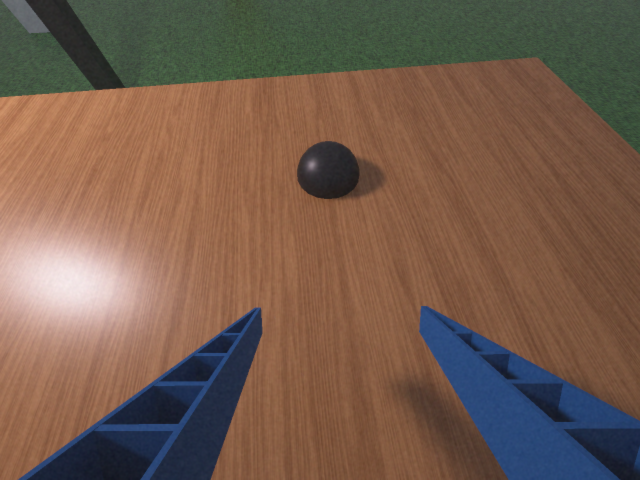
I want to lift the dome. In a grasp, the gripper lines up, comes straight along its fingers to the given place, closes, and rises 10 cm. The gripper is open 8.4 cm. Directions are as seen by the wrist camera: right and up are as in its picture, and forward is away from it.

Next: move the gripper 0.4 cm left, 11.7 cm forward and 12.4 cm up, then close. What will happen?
It's held firmly, and lifts cleanly.

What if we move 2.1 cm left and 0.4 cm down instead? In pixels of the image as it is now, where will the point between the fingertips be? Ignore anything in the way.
(302, 326)

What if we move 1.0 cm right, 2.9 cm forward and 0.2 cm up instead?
(351, 302)
